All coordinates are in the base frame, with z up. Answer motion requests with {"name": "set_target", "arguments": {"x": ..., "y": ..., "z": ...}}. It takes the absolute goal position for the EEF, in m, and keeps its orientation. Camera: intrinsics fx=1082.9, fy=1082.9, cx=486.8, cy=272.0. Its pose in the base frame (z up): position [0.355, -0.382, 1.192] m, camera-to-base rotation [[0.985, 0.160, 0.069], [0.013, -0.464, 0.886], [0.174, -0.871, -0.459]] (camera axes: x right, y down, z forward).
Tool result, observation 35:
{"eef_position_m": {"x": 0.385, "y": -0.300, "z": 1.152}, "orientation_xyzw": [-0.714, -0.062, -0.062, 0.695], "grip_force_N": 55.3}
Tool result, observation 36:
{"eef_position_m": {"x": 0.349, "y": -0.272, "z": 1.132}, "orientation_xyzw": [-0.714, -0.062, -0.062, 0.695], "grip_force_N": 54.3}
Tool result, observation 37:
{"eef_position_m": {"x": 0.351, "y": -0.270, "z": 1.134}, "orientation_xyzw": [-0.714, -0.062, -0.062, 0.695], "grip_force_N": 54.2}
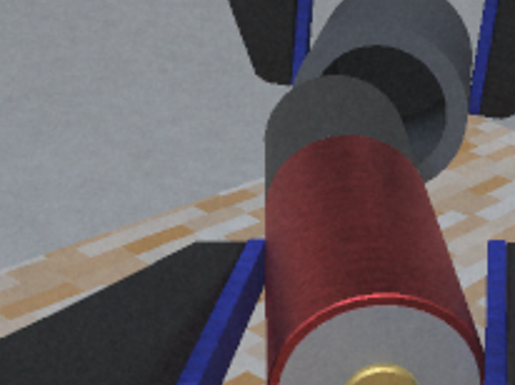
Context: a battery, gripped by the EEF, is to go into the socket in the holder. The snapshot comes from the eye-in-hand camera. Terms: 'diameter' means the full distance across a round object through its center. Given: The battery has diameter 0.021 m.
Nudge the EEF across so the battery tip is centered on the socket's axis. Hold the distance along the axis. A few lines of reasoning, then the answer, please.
Now at {"x": 0.351, "y": -0.270, "z": 1.134}
Move by {"x": 0.005, "y": 0.000, "z": 0.001}
x: 0.351 + 0.005 = 0.356
y: -0.270 + 0.000 = -0.270
z: 1.134 + 0.001 = 1.135
Final answer: {"name": "set_target", "arguments": {"x": 0.356, "y": -0.270, "z": 1.135}}
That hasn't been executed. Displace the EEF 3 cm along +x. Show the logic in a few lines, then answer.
Now at {"x": 0.351, "y": -0.270, "z": 1.134}
Move by {"x": 0.030, "y": 0.000, "z": 0.000}
x: 0.351 + 0.030 = 0.381
y: -0.270 + 0.000 = -0.270
z: 1.134 + 0.000 = 1.134
Final answer: {"name": "set_target", "arguments": {"x": 0.381, "y": -0.270, "z": 1.134}}
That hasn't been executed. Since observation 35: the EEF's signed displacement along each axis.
{"x": -0.034, "y": 0.030, "z": -0.018}
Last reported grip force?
54.2 N
